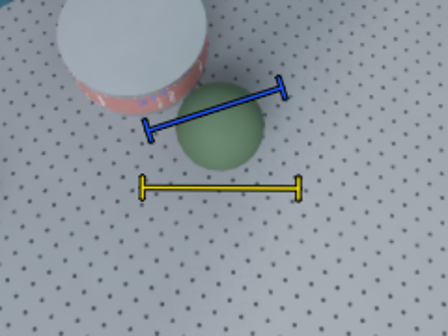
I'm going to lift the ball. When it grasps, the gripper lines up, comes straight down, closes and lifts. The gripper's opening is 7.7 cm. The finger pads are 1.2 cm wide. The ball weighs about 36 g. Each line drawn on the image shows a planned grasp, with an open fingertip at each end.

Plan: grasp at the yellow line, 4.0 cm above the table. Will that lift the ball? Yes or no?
No
